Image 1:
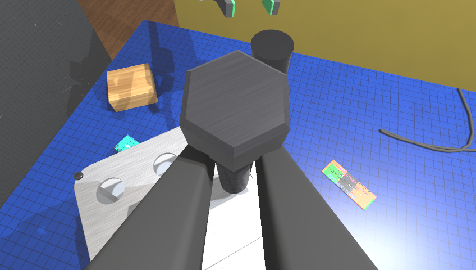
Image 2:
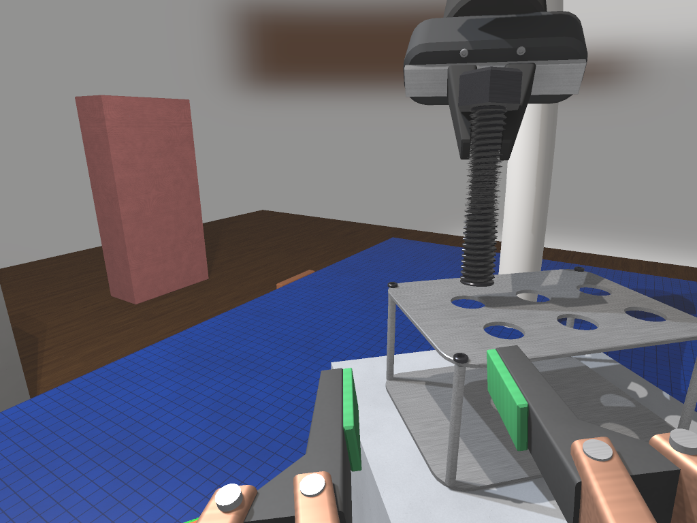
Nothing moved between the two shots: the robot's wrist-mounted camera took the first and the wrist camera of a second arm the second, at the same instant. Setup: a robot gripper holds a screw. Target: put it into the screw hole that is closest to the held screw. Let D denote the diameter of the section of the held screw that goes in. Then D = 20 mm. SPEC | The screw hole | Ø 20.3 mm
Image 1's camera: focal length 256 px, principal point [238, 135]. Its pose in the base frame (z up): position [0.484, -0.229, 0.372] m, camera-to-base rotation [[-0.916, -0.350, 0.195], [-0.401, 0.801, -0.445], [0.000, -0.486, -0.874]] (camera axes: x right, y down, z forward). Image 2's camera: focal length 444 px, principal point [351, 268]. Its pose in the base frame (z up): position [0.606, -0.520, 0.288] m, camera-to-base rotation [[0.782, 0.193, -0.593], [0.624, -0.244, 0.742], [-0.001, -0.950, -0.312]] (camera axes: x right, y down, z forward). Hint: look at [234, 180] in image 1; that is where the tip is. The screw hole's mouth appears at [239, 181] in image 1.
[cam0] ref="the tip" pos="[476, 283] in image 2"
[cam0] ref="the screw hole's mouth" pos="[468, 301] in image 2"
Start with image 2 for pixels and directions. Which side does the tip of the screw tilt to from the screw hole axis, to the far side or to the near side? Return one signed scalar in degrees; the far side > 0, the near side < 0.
-7
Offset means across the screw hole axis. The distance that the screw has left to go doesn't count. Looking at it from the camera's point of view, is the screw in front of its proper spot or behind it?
behind
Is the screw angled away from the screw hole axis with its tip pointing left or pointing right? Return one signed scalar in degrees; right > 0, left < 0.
1
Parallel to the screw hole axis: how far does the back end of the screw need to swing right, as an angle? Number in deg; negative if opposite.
1
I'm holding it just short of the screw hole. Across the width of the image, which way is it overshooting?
To the right.
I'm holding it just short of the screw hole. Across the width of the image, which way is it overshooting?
To the right.
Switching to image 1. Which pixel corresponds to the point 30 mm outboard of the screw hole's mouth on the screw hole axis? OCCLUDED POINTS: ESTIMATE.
[239, 165]
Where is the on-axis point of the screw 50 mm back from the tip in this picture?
[234, 160]
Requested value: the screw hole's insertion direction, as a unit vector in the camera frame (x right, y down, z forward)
[0.00, 0.49, 0.87]
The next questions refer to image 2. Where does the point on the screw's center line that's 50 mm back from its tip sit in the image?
[482, 196]
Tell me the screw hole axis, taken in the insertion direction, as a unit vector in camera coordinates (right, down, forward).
[0.00, 0.95, 0.31]
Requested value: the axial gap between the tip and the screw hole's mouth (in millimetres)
11.0 mm
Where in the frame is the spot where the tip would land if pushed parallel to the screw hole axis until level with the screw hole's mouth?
[475, 300]
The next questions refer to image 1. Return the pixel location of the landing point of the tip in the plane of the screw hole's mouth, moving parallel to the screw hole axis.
[234, 185]
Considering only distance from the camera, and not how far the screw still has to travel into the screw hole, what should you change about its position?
Move it farther from the camera
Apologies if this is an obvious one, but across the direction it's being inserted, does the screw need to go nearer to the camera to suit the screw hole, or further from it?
further
